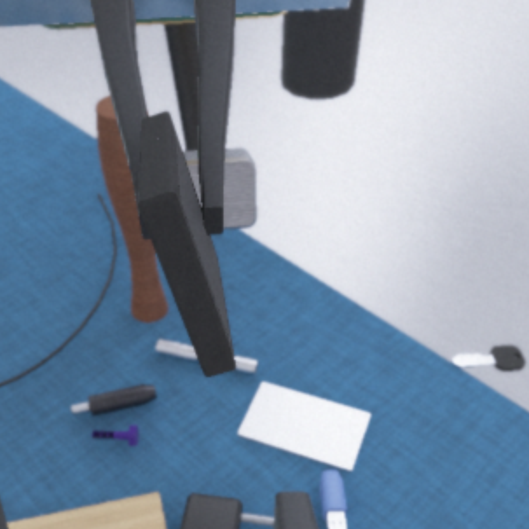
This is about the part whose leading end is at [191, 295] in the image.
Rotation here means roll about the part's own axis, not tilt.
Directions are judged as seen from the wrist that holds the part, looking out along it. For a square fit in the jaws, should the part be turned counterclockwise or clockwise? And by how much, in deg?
Counterclockwise, 14°

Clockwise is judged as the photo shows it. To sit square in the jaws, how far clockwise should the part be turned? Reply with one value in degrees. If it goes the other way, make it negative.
14

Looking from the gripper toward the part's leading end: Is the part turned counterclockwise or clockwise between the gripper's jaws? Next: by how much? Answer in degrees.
Clockwise, 14°
